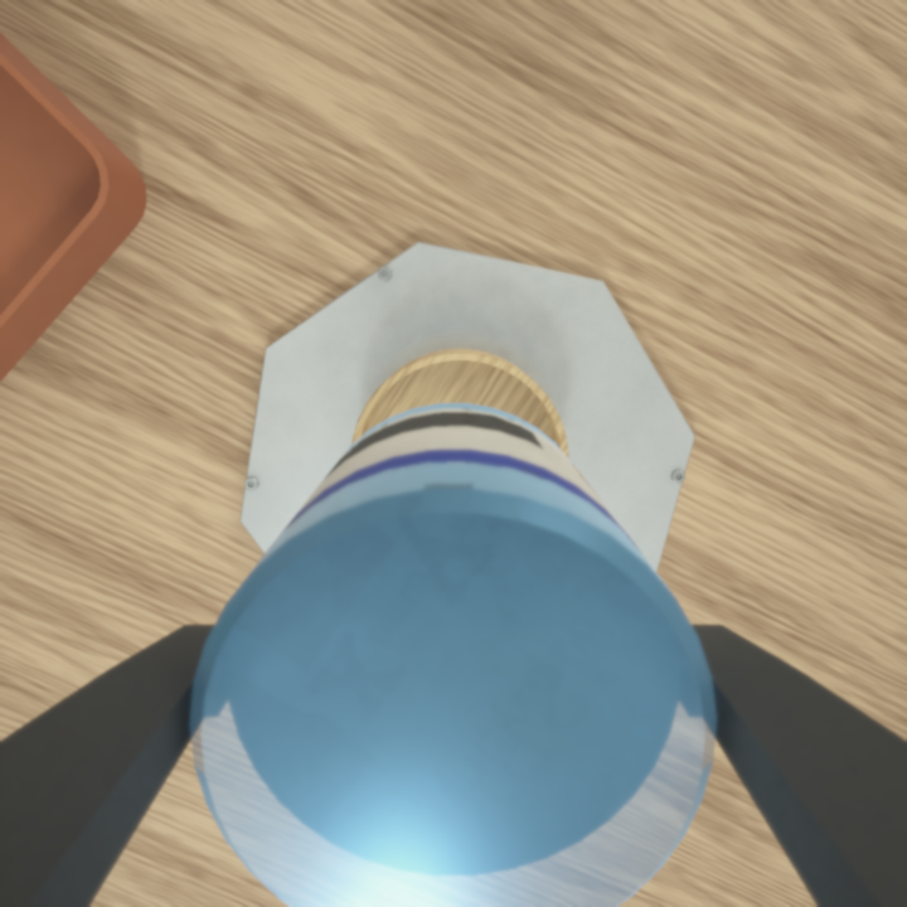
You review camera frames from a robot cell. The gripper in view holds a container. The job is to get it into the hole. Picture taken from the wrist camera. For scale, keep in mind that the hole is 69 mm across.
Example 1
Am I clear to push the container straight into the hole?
Yes. It's lined up and straight, so guide it straight in.
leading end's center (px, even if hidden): (454, 539)
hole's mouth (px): (459, 462)
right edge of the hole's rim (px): (561, 462)
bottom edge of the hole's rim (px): (459, 559)
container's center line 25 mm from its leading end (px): (454, 586)
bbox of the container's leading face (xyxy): [325, 411, 583, 657]
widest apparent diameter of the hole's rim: 203 px
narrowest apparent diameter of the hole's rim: 197 px
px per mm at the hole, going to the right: 3.0
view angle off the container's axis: 19°
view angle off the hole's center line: 12°

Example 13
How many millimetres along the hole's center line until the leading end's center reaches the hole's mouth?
Hard to tell from nearly end-on: about 77 to 101 mm. A look from the side would settle it.
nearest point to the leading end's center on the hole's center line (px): (462, 547)
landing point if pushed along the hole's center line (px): (454, 457)
